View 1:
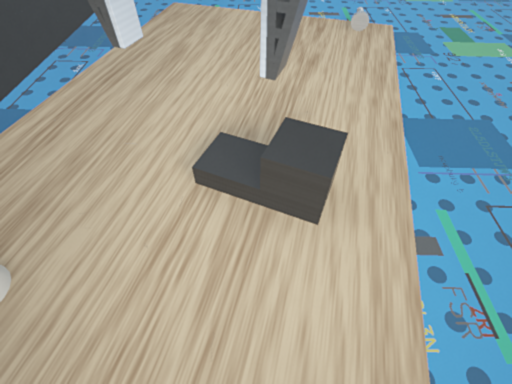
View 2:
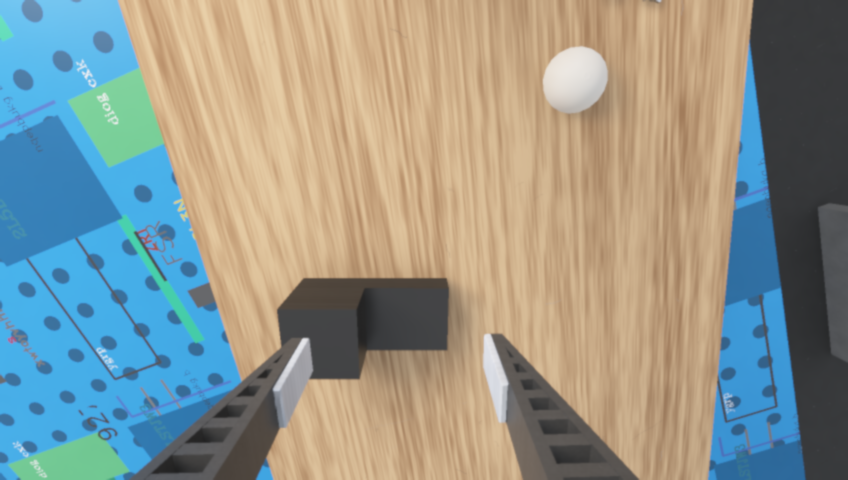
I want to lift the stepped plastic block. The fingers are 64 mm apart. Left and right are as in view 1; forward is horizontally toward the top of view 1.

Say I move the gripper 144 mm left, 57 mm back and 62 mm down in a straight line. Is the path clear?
Yes
